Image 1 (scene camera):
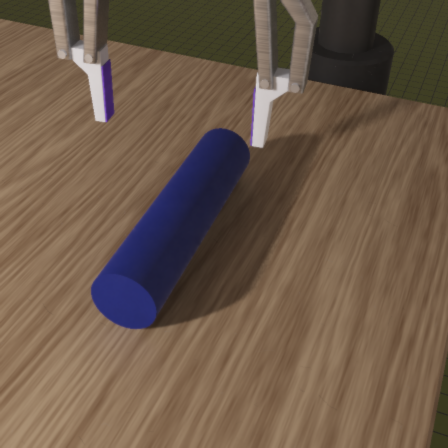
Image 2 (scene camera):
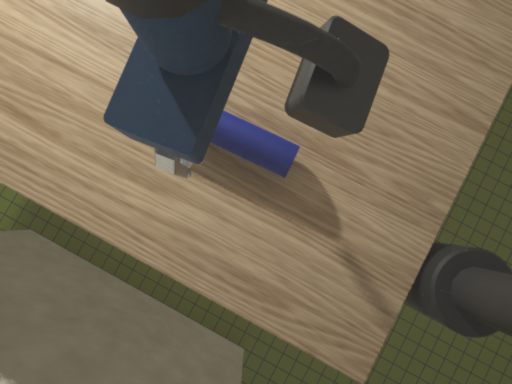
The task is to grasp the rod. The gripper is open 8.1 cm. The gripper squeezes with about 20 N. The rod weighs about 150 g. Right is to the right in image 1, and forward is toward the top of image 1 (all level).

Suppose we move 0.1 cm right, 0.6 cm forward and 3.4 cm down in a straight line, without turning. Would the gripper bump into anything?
No.
